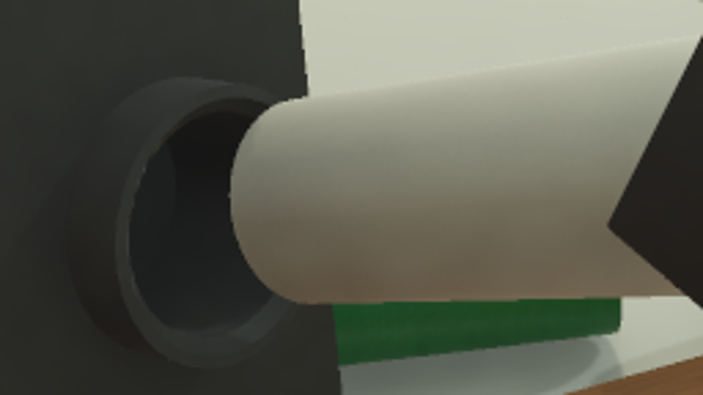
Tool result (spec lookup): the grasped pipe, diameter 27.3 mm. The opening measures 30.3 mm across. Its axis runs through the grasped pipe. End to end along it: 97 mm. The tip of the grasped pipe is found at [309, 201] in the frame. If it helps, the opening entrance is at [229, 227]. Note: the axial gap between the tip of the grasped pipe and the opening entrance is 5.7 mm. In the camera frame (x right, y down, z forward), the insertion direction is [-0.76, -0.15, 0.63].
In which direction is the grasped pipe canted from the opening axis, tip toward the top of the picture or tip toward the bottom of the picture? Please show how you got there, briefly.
Tip at [309, 201]
30 mm back along its center line: [481, 185]
If it were straight, that would be at [489, 235]
The difference has a component of 46.4 px toward the top of the picture
At about 8.35 px/mm, that's 46.4 / 8.35 = 5.6 mm
Its back end leans asin(5.6 / 30) = 11° that way, so its tip points toward the bottom of the picture
Answer: Down

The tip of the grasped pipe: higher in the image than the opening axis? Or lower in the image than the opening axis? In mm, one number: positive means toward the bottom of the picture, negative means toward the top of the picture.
-5.5

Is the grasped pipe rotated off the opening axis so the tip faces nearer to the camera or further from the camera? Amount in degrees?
Further, 5°

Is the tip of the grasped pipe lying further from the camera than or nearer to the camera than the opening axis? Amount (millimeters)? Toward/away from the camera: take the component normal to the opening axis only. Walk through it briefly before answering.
Tip at [309, 201], opening at [229, 227]
Gap along the axis ≈ 5.7 mm
Pushed straight in, it lands at [278, 195]
Its miss has a component of 41.8 px further from the camera
Scale that way ≈ 5.32 px/mm
Offset = 41.8 / 5.32 = 7.9 mm
Answer: Further, 7.9 mm

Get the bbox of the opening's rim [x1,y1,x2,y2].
[139, 113, 309, 340]

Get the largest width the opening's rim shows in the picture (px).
230 px

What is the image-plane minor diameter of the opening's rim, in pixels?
165 px

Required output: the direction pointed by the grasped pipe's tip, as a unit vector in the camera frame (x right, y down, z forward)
[-0.73, 0.04, 0.68]

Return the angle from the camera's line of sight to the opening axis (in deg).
44°

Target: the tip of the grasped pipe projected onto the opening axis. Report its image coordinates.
[259, 234]
